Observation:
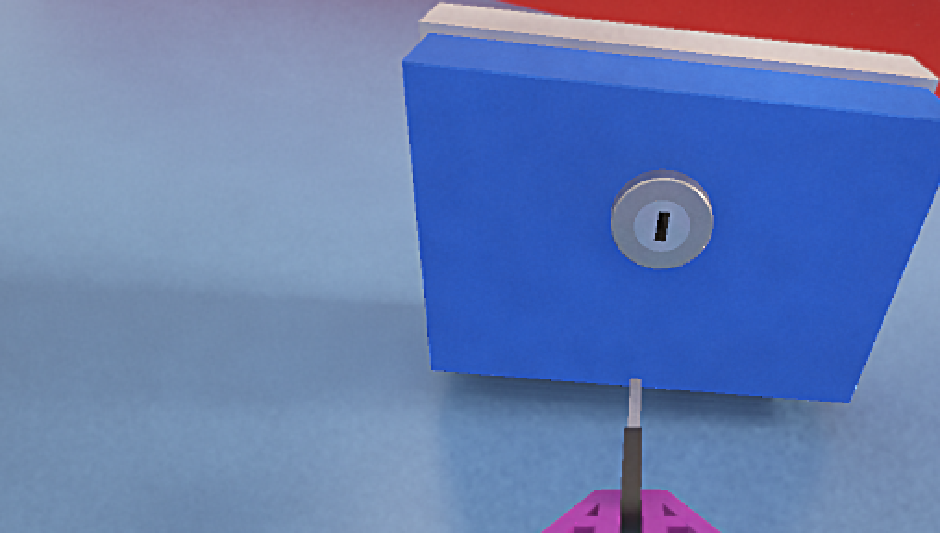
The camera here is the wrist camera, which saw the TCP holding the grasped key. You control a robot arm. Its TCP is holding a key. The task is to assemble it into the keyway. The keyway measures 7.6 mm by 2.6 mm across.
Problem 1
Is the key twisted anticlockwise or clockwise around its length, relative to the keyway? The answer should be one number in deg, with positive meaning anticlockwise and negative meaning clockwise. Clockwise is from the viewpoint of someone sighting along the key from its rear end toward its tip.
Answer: +6

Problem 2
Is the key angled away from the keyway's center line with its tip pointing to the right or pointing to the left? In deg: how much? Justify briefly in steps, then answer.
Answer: Tip at [636, 382]
30 mm back along its center line: [632, 494]
If it were straight, that would be at [637, 495]
The difference has a component of 4.9 px to the left
At about 5.61 px/mm, that's 4.9 / 5.61 = 0.9 mm
Its rear end leans asin(0.9 / 30) = 2° that way, so its tip points to the right
=> 2 deg right

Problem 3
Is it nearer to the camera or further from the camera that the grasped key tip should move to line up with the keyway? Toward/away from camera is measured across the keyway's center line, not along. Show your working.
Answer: Tip at [636, 382], keyway at [662, 226]
Gap along the axis ≈ 30.3 mm
Pushed straight in, it lands at [635, 302]
Its miss has a component of 74.2 px further from the camera
Scale that way ≈ 3.53 px/mm
Offset = 74.2 / 3.53 = 21.0 mm
=> nearer

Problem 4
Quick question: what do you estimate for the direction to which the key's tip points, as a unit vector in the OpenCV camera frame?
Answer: [0.03, -0.59, 0.81]

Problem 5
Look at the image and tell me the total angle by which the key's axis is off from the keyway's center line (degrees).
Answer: 2
